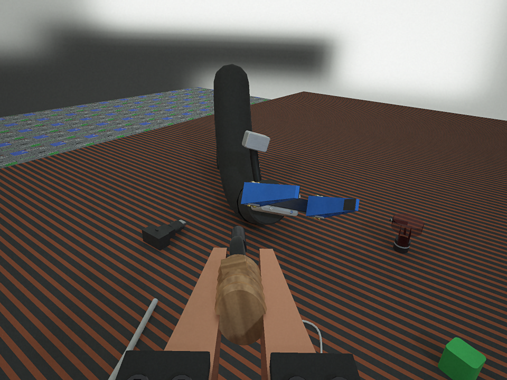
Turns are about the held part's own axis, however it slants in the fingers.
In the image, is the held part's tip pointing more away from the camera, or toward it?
away
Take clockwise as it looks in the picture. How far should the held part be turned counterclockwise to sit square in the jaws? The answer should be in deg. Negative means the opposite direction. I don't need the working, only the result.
-12.4
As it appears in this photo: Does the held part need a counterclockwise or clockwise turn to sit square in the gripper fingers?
clockwise
